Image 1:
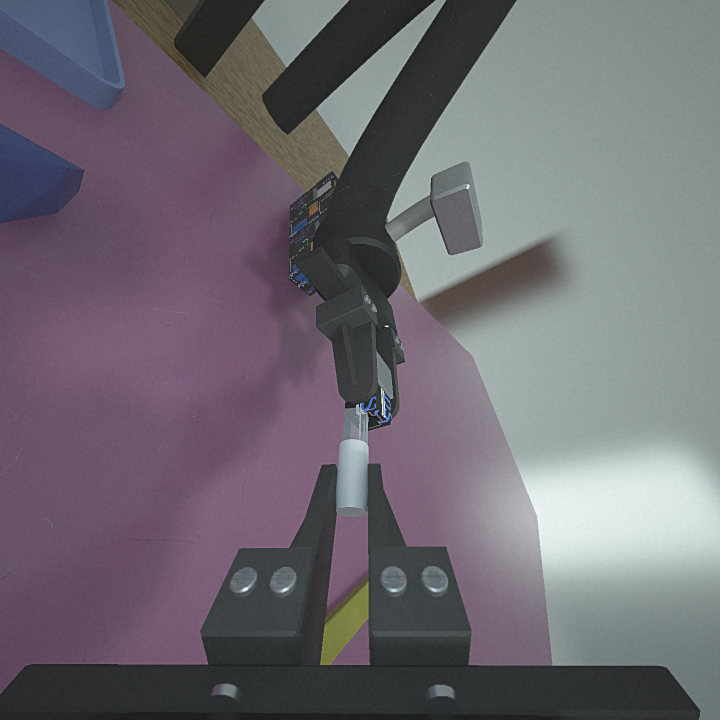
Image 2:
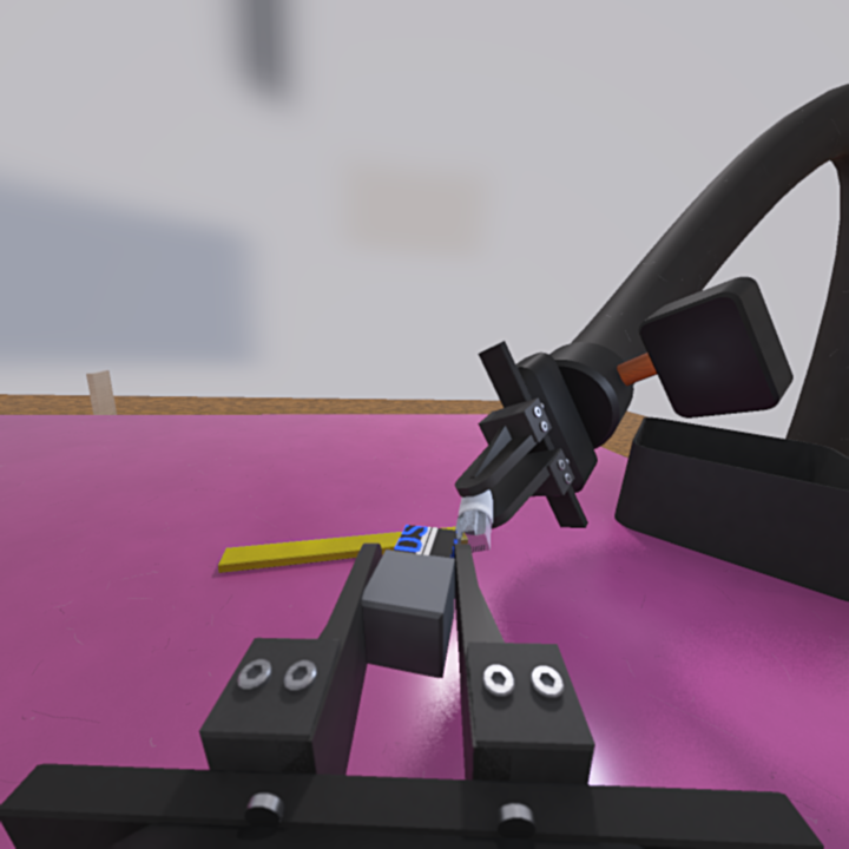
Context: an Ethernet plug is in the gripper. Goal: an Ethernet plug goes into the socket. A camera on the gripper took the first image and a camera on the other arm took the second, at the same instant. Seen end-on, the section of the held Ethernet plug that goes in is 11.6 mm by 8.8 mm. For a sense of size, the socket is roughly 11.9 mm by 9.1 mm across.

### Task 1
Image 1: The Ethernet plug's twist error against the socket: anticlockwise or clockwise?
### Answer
The twist error is clockwise.
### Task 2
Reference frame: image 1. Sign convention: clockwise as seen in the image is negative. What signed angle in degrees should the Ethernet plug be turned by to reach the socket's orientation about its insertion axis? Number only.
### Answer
17.1
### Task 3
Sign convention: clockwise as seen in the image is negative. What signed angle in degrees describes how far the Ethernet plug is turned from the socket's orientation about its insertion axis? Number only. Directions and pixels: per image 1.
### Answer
-17.1
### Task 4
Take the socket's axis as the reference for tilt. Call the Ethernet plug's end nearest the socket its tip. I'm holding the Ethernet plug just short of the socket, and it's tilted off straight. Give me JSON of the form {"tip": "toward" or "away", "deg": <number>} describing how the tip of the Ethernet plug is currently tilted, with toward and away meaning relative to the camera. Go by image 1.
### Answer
{"tip": "toward", "deg": 1.9}
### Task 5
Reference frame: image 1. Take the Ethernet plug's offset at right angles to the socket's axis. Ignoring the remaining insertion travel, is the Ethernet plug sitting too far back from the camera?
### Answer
No.
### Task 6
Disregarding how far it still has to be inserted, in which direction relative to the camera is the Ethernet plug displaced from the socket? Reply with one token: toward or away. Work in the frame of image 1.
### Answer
toward
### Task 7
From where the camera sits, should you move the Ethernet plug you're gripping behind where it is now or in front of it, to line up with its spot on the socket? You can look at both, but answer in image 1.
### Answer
Behind
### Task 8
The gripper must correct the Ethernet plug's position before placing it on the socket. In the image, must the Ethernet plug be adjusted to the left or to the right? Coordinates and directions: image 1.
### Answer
To the right
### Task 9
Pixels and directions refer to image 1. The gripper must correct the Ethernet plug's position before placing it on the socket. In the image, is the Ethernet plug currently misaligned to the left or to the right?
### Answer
To the left
